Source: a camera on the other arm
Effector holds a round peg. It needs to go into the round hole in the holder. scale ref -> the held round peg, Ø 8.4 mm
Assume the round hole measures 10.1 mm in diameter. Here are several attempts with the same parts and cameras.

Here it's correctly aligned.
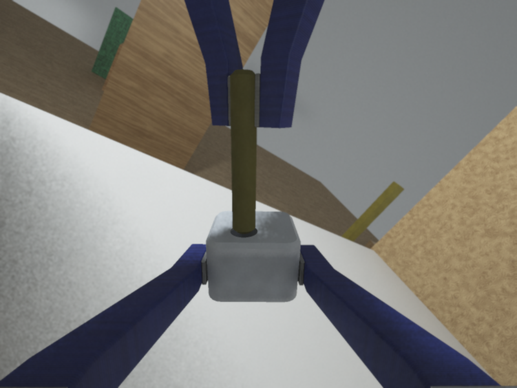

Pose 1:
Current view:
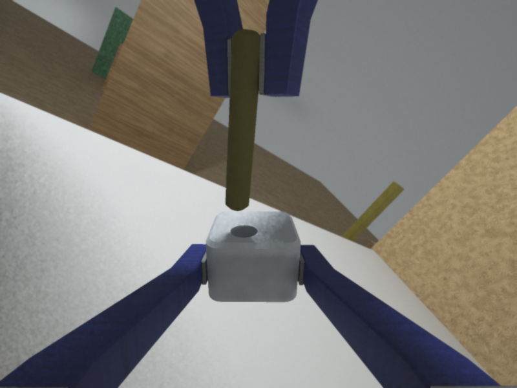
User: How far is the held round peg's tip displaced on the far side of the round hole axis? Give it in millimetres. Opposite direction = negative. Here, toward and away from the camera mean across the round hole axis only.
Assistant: -0.2
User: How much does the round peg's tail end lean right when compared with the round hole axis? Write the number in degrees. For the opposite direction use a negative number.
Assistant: 3.9
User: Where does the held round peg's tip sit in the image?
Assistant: [236, 207]
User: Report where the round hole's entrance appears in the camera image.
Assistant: [243, 231]
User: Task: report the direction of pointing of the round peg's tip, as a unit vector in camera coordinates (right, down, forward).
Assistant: [-0.09, 0.92, 0.38]
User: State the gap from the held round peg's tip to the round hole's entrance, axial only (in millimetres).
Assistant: 9.4 mm

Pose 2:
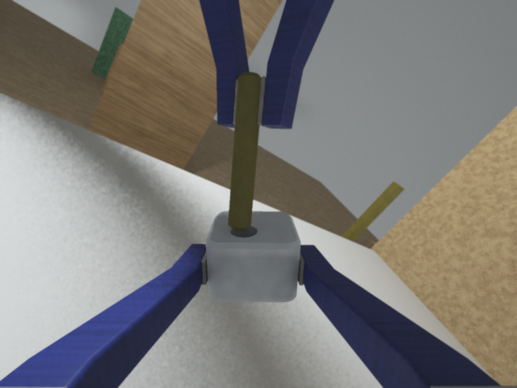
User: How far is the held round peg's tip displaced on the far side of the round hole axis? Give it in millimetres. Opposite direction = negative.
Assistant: -0.3
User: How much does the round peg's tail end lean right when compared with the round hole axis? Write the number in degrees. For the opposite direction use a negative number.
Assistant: 4.6
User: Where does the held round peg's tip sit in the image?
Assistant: [239, 228]
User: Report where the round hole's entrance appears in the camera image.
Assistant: [243, 231]
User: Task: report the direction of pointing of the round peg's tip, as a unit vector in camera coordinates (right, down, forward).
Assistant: [-0.09, 0.99, 0.15]
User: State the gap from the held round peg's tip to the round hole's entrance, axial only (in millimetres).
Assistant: 1.1 mm

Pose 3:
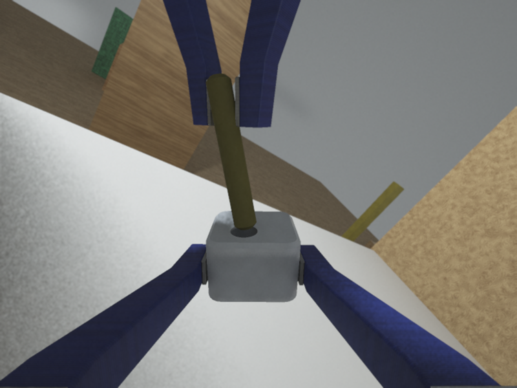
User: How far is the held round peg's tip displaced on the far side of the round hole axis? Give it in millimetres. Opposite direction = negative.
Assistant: 1.5
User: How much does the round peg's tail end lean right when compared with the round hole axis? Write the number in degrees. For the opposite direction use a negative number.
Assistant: -10.3
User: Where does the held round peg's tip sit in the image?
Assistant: [246, 227]
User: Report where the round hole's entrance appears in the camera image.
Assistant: [243, 231]
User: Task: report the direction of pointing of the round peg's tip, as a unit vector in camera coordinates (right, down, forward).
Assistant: [0.17, 0.96, 0.21]
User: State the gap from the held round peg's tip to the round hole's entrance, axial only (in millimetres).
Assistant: 0.7 mm

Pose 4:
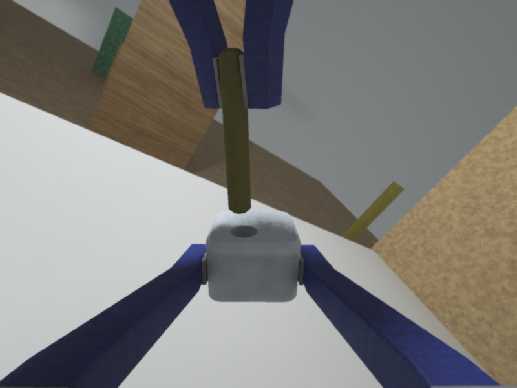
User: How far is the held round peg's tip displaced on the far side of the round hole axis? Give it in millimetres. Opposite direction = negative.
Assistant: 3.1
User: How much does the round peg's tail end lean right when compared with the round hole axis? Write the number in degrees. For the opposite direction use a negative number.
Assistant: -2.3
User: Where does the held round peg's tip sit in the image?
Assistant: [240, 211]
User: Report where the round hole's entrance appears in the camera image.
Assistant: [243, 231]
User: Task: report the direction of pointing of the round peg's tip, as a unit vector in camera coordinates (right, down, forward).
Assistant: [0.02, 0.96, 0.28]
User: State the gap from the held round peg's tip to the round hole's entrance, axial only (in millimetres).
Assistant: 6.6 mm

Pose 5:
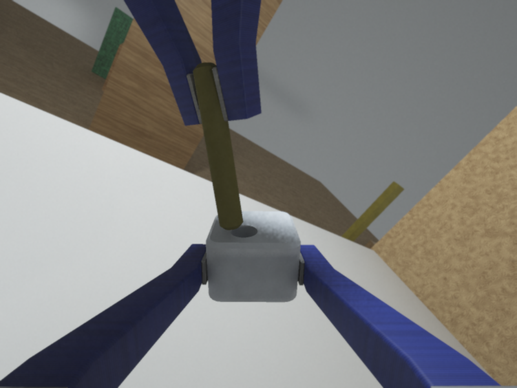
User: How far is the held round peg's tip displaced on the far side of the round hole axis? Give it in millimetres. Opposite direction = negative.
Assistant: -2.3
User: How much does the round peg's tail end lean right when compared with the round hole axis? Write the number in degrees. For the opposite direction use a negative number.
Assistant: -7.9
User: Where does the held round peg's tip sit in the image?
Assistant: [232, 227]
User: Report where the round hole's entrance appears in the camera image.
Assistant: [243, 231]
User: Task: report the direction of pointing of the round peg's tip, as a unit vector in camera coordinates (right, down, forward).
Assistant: [0.13, 0.97, 0.21]
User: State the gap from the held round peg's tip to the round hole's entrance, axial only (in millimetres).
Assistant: 2.7 mm

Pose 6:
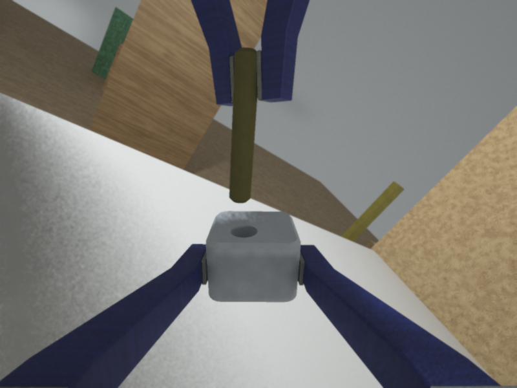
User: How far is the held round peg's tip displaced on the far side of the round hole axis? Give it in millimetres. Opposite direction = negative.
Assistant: 9.5
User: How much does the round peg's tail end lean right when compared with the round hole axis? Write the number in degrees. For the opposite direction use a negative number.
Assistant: 3.3
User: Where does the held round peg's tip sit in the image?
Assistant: [239, 201]
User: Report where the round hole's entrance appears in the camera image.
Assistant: [243, 231]
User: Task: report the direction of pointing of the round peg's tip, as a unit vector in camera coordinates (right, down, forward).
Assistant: [-0.07, 0.96, 0.28]
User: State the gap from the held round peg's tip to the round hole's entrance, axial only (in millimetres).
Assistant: 8.3 mm

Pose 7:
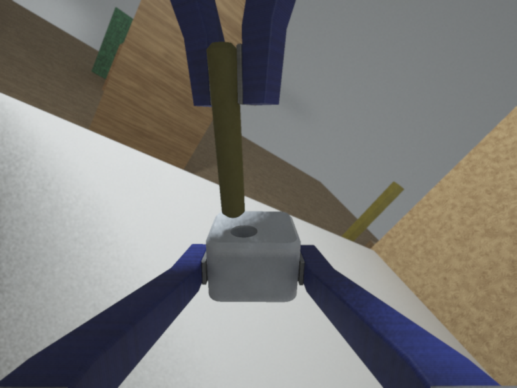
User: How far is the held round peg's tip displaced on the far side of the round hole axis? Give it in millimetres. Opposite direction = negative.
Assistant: 1.0
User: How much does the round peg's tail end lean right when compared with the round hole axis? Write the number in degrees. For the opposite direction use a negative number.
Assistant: -2.6
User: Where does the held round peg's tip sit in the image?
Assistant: [233, 214]
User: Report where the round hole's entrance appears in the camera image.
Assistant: [243, 231]
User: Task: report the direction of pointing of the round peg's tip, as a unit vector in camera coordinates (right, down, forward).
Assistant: [0.02, 0.90, 0.43]
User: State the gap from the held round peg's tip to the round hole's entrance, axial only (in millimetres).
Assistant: 6.3 mm
